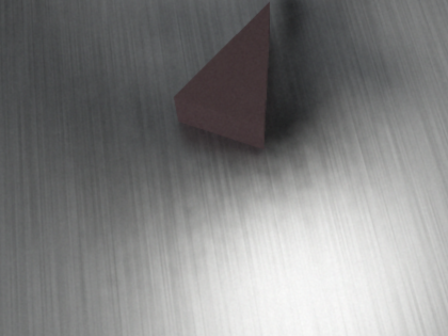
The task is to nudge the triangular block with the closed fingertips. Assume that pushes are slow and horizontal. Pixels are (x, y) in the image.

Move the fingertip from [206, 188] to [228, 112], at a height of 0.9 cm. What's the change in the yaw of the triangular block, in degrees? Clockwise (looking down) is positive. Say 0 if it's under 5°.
0
